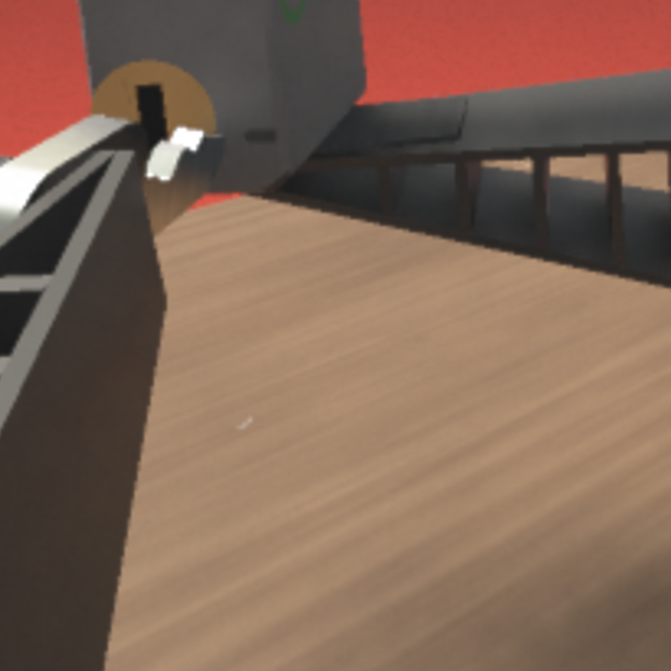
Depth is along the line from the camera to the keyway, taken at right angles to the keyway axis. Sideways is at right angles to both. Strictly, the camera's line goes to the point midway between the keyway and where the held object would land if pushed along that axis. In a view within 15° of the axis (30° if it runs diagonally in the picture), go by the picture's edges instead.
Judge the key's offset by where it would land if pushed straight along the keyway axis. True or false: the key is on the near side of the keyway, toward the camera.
True

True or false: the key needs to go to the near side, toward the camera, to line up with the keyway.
False

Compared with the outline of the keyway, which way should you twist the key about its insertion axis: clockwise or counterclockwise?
Twist it counterclockwise.

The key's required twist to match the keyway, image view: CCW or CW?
CCW

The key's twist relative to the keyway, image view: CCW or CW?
CW

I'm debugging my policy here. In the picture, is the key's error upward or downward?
Downward

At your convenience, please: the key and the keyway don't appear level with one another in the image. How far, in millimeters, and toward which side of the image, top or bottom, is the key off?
Toward the bottom, 6.5 mm

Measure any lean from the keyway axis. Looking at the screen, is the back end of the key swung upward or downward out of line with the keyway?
upward

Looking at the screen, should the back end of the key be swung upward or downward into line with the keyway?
downward

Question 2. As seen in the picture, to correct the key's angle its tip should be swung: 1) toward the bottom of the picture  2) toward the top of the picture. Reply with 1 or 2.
2

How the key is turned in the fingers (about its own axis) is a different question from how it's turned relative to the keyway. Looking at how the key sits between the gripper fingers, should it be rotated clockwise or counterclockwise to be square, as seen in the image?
Counterclockwise

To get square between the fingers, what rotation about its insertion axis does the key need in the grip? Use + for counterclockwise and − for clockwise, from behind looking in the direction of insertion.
11°

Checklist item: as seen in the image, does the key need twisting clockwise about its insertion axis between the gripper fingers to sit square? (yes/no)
No
